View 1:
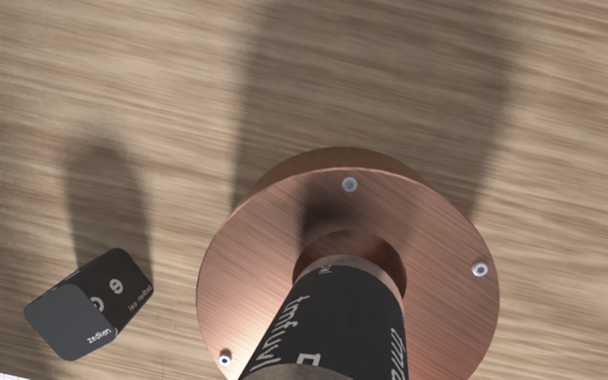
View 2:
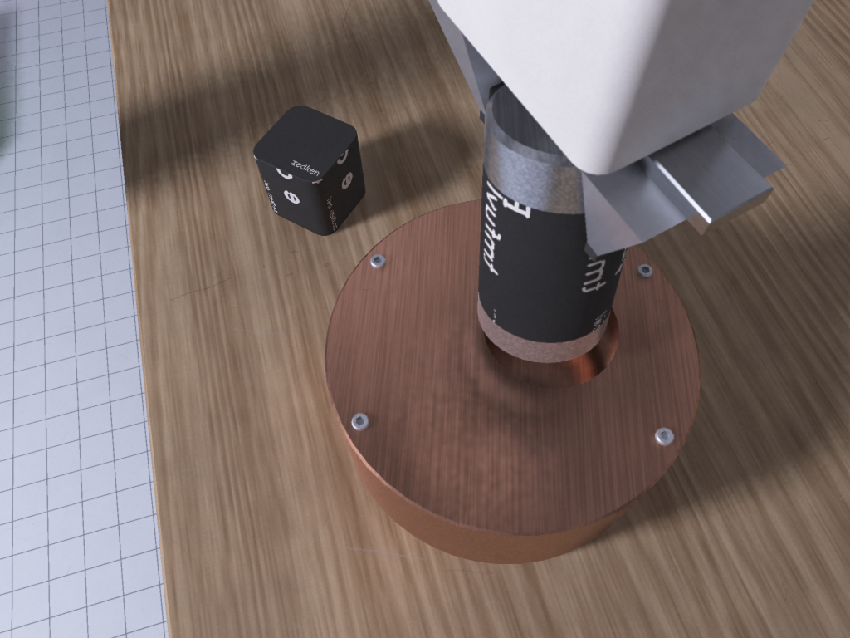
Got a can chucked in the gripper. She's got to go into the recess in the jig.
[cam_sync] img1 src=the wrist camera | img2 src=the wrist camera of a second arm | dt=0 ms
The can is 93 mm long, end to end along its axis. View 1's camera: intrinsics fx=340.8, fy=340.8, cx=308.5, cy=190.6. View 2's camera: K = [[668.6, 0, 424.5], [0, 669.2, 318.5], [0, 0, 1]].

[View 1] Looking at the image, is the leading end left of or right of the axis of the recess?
left

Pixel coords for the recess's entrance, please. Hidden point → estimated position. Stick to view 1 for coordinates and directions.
[348, 282]

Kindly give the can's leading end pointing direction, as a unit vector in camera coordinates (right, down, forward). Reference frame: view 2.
[0.04, 0.65, 0.76]

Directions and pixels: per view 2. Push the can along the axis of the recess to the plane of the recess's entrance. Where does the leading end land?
[537, 327]

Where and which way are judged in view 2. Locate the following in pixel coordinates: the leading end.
[541, 314]

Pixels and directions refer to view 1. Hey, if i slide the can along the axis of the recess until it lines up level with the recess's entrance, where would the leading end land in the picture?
[344, 291]

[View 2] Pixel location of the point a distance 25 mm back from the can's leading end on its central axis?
[547, 270]

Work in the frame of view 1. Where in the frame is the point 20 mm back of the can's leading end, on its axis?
[340, 330]

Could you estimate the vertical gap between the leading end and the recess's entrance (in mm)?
11.2 mm

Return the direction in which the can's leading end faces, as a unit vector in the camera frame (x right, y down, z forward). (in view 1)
[0.22, -0.19, 0.96]

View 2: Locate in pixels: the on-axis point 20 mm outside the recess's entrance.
[557, 301]

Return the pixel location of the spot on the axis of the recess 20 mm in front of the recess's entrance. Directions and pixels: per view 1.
[352, 307]

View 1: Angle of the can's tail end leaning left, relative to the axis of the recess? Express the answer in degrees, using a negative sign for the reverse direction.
10

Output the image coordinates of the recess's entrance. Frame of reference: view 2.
[550, 326]

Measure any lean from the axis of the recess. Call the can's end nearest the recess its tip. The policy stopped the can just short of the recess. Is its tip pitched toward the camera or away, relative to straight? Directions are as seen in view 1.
Its tip is pitched away from the camera.

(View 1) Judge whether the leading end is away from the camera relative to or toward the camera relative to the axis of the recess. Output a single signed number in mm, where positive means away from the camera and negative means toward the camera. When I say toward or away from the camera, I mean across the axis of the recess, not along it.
4.8

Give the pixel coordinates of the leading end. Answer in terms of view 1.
[346, 305]

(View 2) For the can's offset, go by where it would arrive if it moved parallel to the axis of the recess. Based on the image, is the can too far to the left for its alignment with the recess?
Yes

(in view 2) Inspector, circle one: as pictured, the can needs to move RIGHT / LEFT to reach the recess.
Right
